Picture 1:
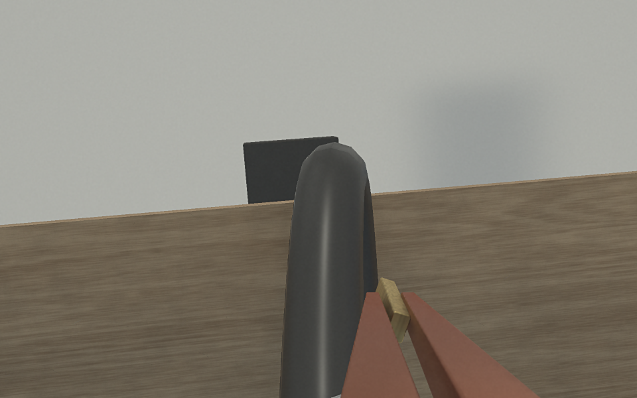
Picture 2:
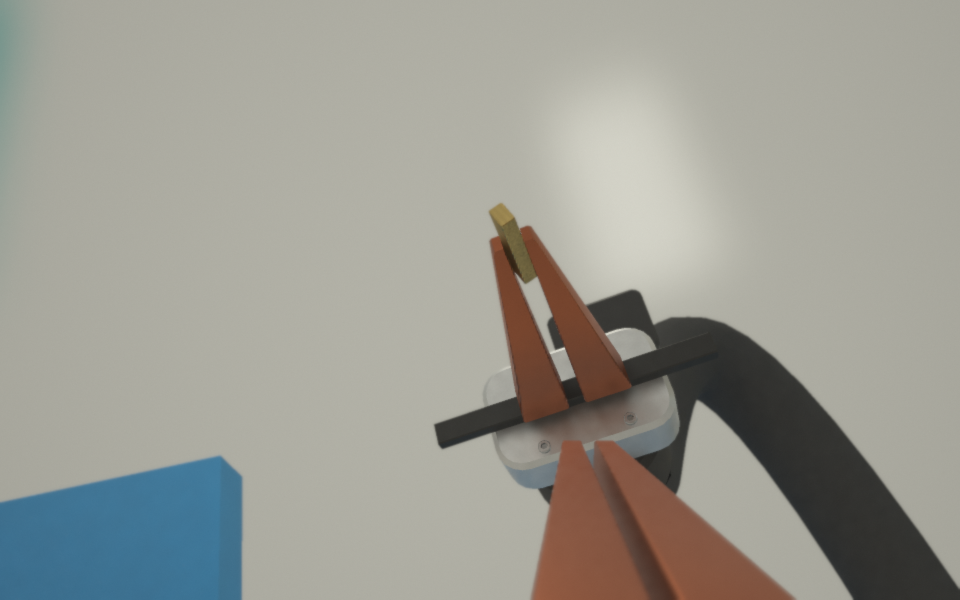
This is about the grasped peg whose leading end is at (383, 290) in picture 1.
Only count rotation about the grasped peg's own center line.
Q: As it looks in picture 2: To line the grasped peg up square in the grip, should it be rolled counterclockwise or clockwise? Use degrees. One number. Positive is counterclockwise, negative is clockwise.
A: -18
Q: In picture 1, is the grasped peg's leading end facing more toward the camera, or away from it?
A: Away
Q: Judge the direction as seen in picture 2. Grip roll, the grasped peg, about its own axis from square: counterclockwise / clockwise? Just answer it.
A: Counterclockwise
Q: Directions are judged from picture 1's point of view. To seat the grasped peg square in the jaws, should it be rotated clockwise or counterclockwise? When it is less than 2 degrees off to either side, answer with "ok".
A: Counterclockwise
